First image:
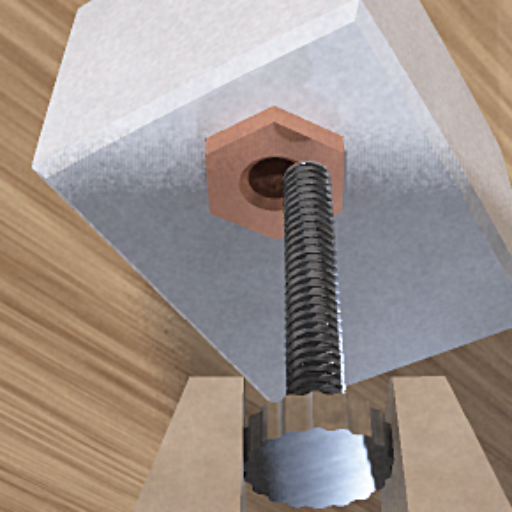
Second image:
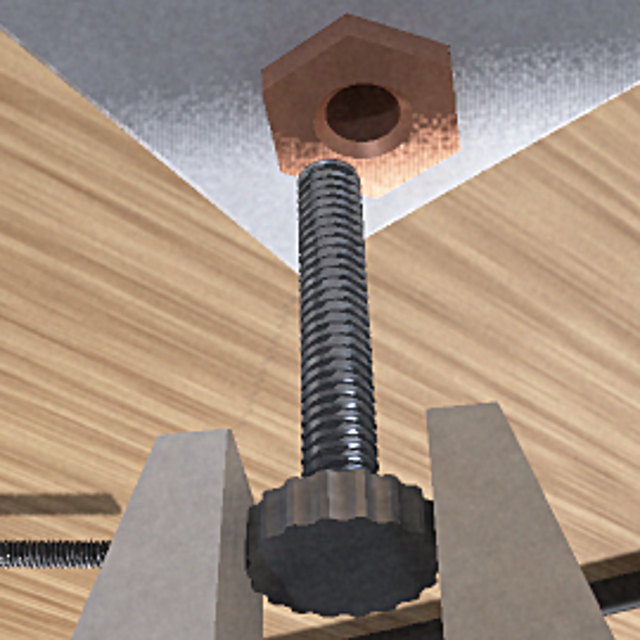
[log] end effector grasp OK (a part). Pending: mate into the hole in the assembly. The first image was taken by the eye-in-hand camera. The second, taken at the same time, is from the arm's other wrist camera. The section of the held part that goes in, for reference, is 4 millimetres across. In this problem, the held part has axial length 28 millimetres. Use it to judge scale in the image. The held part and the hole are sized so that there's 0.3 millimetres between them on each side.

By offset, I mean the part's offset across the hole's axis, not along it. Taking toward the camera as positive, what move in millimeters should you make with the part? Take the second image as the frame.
3 mm

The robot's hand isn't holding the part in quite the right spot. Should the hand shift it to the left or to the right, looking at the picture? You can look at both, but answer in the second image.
It should shift it to the right.
